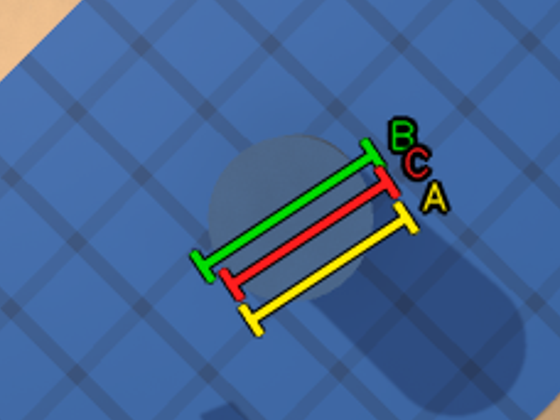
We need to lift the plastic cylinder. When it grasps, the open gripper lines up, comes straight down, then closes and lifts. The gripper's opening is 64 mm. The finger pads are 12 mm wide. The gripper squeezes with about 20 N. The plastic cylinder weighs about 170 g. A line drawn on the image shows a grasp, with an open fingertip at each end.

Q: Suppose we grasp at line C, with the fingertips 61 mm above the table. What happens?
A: It's held firmly, and lifts cleanly.
